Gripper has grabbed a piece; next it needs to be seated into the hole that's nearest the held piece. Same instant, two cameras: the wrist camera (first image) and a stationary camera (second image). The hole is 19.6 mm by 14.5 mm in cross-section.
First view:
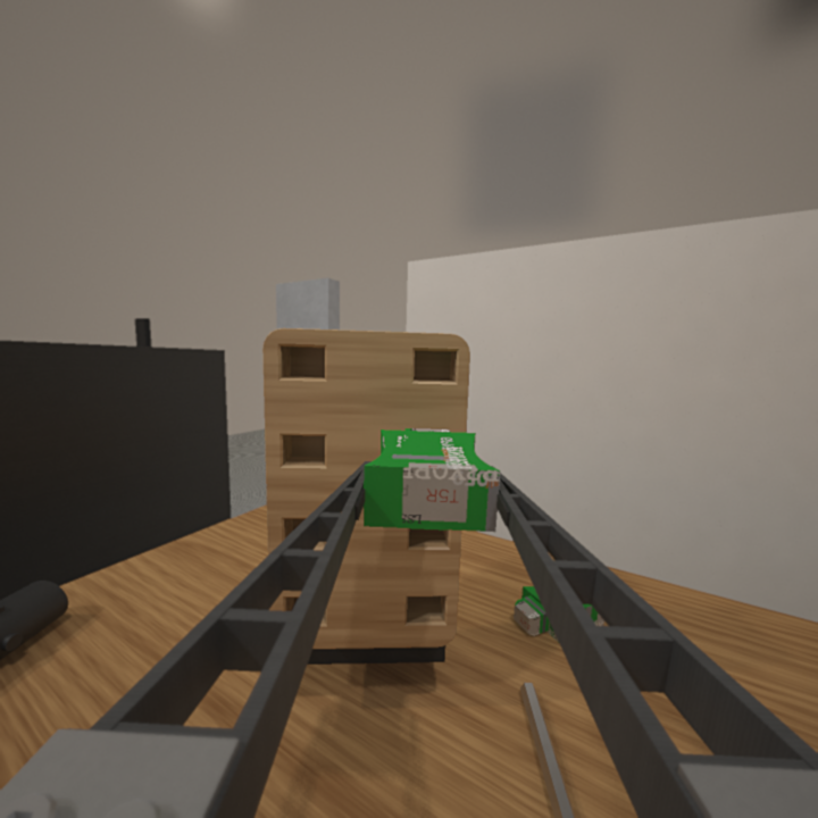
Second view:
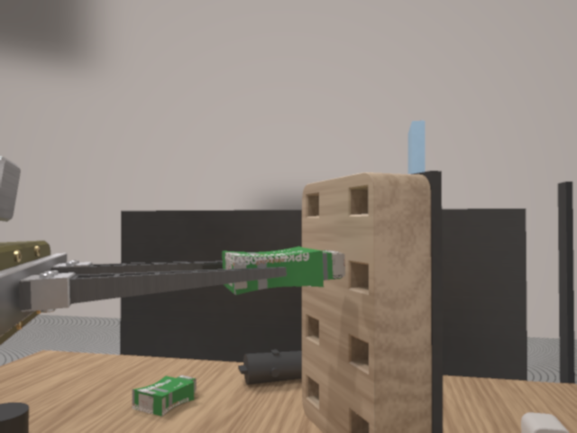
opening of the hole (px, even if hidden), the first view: [432, 452]
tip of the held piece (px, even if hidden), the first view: [426, 442]
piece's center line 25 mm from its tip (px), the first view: [427, 459]
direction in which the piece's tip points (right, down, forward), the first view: [0.03, -0.17, 0.98]
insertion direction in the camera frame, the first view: [-0.05, -0.13, 0.99]
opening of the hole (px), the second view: [358, 276]
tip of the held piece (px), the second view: [339, 263]
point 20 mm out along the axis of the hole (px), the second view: [324, 278]
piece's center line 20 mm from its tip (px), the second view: [304, 265]
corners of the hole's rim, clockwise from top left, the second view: [349, 262], [367, 265], [367, 292], [349, 288]
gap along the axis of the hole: 9.4 mm
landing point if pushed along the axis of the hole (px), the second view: [354, 263]
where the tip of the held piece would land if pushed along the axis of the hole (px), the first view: [424, 437]
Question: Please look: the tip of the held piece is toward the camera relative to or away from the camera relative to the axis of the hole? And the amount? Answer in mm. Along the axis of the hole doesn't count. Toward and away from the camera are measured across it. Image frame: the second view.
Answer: away, 3.1 mm
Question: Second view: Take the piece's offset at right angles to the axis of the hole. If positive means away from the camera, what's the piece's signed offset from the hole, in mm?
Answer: +3.1 mm
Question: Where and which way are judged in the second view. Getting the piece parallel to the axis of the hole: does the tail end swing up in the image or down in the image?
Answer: up
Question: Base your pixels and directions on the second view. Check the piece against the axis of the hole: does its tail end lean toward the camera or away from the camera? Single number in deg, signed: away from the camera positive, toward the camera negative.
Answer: 5
